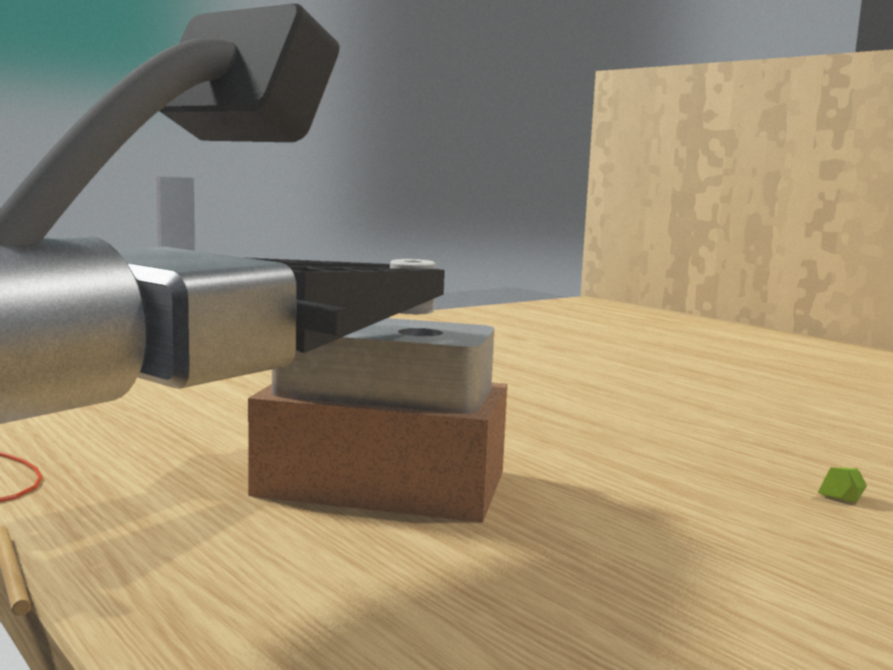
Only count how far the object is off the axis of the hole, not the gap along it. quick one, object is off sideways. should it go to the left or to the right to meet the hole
to the right
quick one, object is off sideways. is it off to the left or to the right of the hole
to the left
